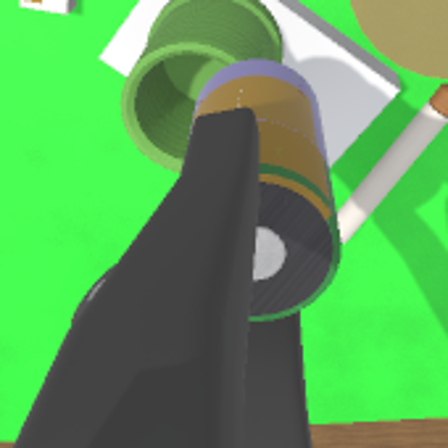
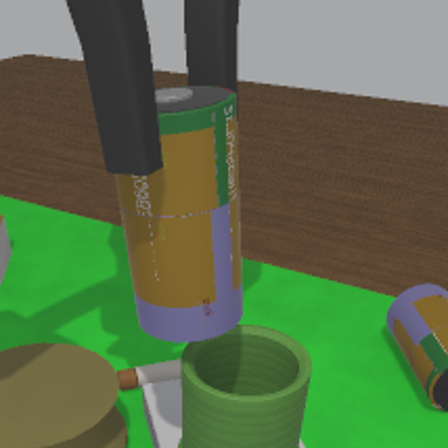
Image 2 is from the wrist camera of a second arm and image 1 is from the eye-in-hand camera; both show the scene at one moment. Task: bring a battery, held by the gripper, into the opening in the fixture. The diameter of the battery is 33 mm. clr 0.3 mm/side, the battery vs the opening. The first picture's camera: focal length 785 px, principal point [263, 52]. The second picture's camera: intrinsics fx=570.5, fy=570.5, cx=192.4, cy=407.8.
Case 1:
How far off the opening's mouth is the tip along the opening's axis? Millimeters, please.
10.3 mm

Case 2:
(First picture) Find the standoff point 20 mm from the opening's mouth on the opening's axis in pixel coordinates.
[178, 146]

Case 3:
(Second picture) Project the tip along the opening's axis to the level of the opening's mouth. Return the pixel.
[190, 342]

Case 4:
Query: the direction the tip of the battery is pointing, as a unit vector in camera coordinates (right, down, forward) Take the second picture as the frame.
[0.08, 0.78, 0.62]

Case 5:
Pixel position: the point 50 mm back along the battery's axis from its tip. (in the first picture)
[255, 220]

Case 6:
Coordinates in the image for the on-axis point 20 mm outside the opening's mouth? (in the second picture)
[250, 302]

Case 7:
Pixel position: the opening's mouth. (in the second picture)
[246, 358]

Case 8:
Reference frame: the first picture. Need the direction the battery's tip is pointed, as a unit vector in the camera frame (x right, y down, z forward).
[0.00, -0.34, 0.94]

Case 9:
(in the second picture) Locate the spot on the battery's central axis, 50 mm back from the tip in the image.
[174, 145]

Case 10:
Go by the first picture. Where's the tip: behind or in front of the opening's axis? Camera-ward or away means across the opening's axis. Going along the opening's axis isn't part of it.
In front

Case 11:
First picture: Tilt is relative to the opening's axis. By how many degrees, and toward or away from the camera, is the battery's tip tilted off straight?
3 degrees, away from the camera.

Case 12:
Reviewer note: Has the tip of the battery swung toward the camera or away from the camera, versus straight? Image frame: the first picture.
The tip has swung 3° away from the camera.

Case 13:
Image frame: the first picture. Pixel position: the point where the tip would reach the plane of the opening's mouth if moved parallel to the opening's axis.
[260, 100]

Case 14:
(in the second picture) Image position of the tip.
[190, 314]

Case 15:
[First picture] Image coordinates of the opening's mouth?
[192, 112]

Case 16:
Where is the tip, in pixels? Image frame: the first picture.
[257, 117]
